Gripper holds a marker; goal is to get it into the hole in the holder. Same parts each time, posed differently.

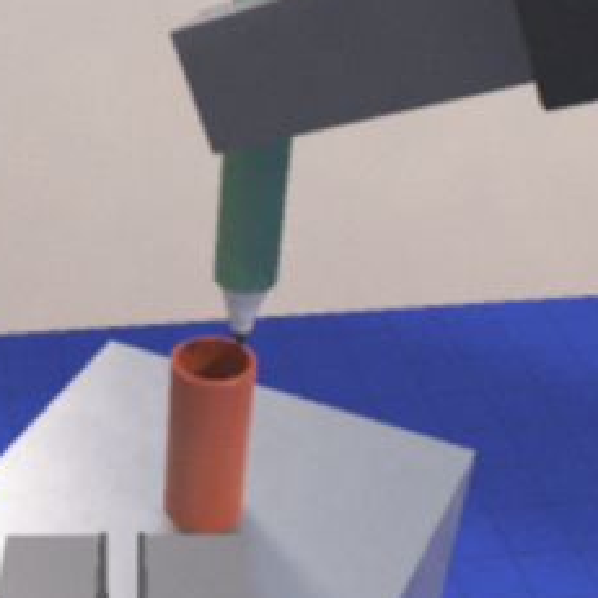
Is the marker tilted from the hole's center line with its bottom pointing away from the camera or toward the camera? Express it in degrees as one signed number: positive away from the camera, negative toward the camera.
0

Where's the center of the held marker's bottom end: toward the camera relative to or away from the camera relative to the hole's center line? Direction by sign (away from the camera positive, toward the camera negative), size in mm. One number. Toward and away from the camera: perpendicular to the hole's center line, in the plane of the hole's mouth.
-1

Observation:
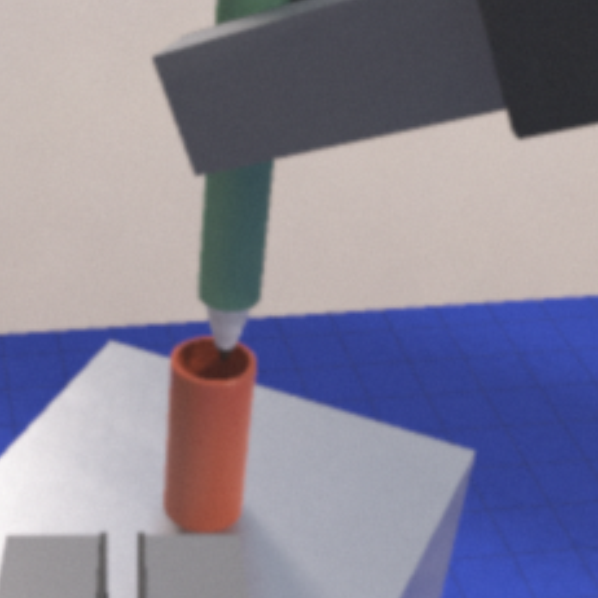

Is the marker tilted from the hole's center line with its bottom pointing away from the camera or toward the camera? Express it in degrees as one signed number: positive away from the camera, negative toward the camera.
0

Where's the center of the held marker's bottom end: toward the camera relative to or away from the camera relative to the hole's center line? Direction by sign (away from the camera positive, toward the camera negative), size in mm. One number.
0

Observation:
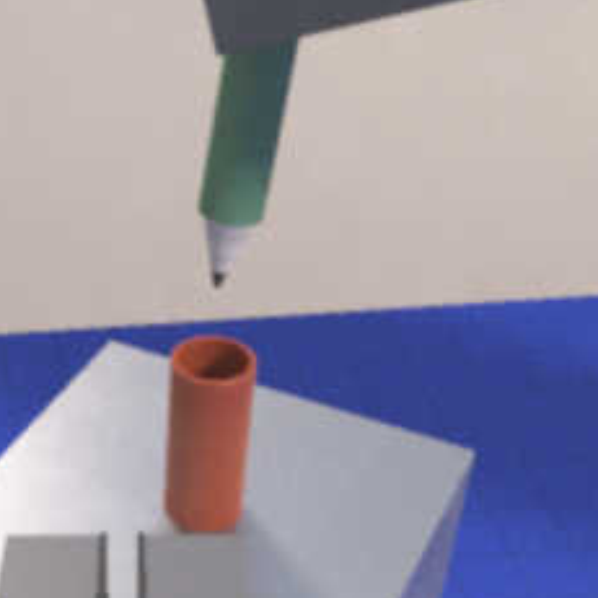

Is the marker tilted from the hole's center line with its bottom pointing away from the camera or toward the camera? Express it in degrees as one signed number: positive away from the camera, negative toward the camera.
-5

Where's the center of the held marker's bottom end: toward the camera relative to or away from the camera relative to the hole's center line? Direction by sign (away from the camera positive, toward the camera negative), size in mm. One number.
-3

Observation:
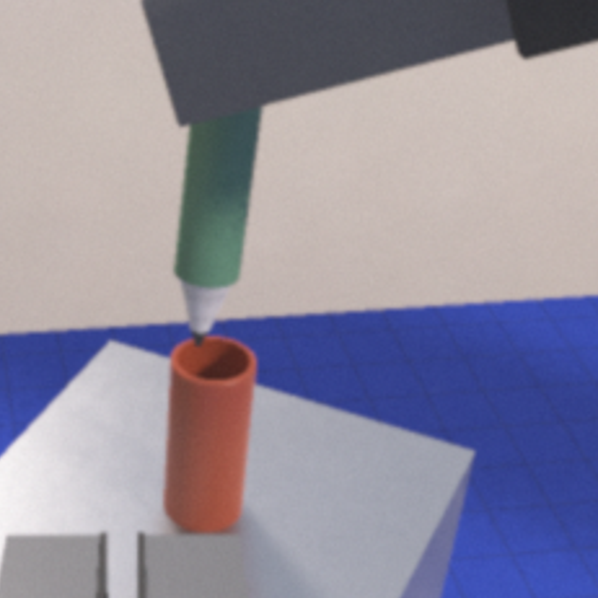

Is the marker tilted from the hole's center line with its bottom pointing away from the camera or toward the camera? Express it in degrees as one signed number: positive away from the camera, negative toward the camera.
-6

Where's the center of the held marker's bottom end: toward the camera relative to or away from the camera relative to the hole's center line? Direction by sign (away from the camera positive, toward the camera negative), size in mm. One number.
-9

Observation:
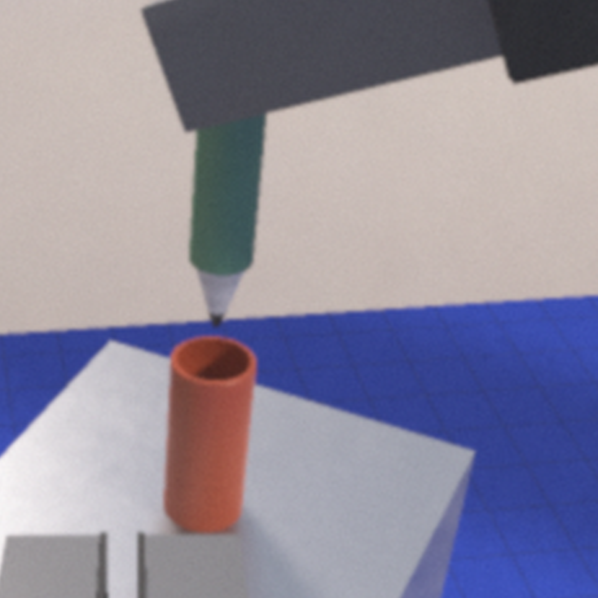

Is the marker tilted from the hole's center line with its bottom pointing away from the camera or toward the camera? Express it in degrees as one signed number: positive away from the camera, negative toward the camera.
0

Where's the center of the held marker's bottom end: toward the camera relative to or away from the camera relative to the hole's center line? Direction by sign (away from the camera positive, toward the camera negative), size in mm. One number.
0

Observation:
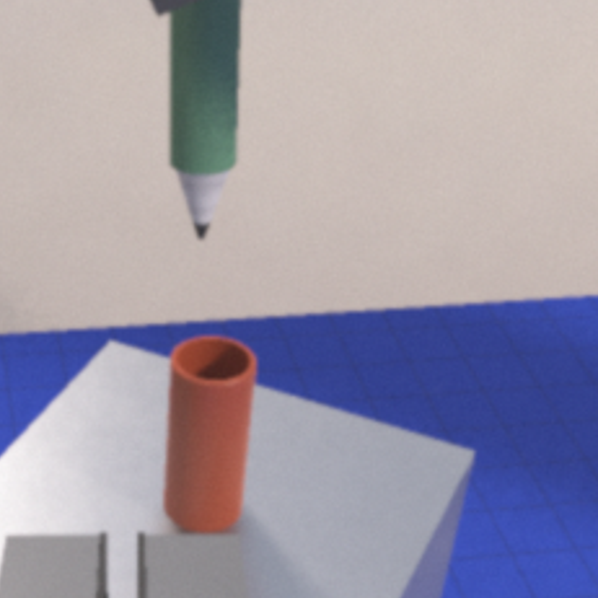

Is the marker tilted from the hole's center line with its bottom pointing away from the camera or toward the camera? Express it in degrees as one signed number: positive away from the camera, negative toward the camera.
-4

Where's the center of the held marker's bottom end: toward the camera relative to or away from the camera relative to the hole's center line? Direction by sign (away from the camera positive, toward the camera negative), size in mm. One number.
2

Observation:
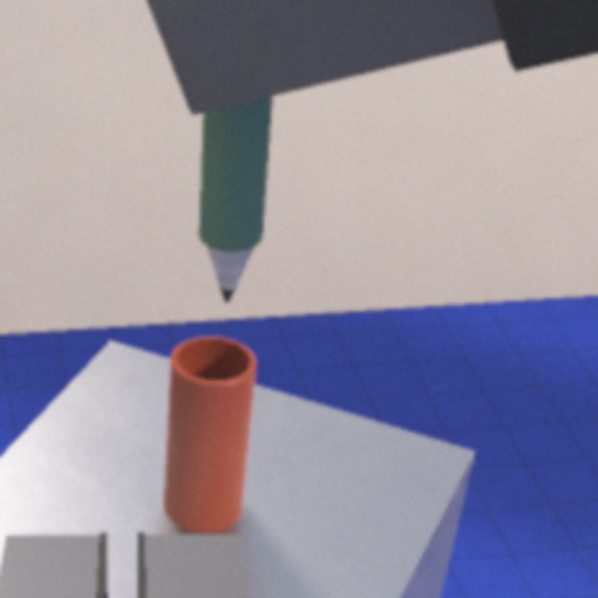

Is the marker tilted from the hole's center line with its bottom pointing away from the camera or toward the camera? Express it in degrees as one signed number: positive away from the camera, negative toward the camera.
3

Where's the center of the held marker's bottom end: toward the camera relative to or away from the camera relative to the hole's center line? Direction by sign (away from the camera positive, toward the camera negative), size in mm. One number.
5

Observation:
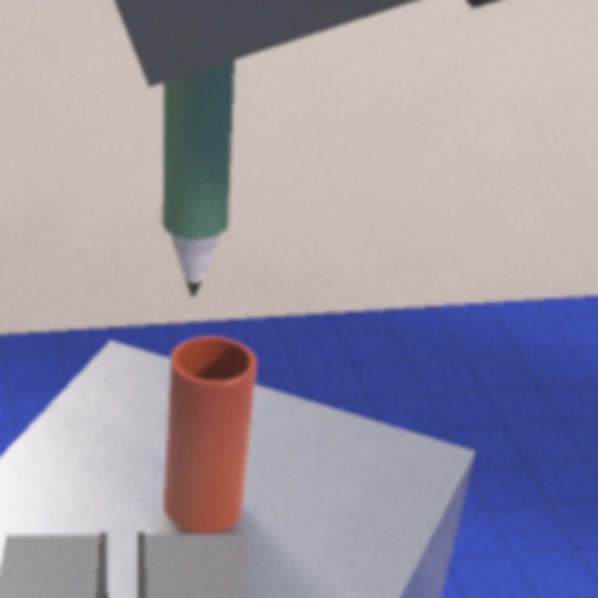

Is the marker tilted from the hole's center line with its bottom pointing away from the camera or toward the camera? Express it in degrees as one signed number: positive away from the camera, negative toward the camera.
-1

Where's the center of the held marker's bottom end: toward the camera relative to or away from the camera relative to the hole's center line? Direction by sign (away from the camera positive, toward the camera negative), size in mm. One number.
-1
